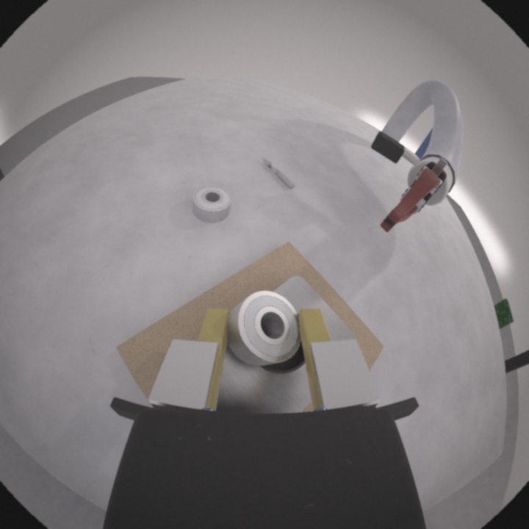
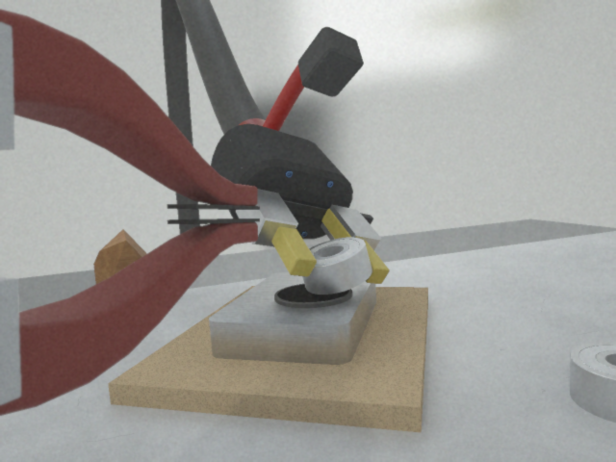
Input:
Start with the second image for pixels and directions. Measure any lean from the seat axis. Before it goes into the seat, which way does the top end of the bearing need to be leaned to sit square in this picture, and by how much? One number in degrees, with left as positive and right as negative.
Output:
-12.4°

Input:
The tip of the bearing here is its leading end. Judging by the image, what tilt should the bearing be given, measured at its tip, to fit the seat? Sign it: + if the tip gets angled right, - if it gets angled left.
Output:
-12.4°

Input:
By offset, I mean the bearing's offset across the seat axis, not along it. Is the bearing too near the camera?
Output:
No

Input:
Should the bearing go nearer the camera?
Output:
Yes

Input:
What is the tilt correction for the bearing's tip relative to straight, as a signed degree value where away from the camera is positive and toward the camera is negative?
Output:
-9.7°

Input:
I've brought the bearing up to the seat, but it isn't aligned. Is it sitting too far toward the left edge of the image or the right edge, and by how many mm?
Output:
The right edge, 16 mm

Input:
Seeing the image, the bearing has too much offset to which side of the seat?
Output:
The right
